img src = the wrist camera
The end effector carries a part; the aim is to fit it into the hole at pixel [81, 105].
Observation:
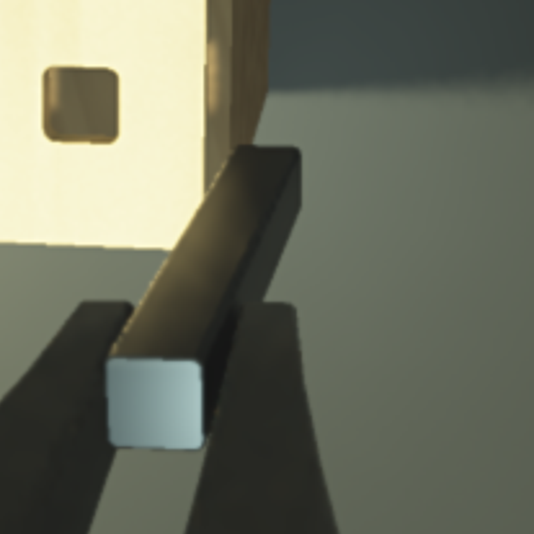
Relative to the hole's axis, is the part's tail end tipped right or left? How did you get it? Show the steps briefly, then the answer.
Tip at [267, 178]
50 mm back along its center line: [186, 340]
If it were straight, that would be at [234, 315]
The difference has a component of 49.3 px left
At about 12.93 px/mm, that's 49.3 / 12.93 = 3.8 mm
Its tail end leans asin(3.8 / 50) = 4° that way, so its tip points right
=> Left
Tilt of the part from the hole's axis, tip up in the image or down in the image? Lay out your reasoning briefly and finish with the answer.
Tip at [267, 178]
50 mm back along its center line: [186, 340]
If it were straight, that would be at [234, 315]
The difference has a component of 25.4 px down in the image
At about 12.39 px/mm, that's 25.4 / 12.39 = 2.1 mm
Its tail end leans asin(2.1 / 50) = 2° that way, so its tip points up in the image
=> Up
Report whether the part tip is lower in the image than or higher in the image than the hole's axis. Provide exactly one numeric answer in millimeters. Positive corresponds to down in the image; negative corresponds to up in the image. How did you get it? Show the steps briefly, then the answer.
Tip at [267, 178], hole at [81, 105]
Gap along the axis ≈ 6.8 mm
Pushed straight in, it lands at [270, 165]
Its miss has a component of 60.0 px down in the image
Scale that way ≈ 9.36 px/mm
Offset = 60.0 / 9.36 = 6.4 mm
=> 6.4
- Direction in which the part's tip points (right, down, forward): [0.08, -0.36, 0.93]
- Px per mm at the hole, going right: 9.5
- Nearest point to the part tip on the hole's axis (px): [71, 116]
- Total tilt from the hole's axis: 5 degrees
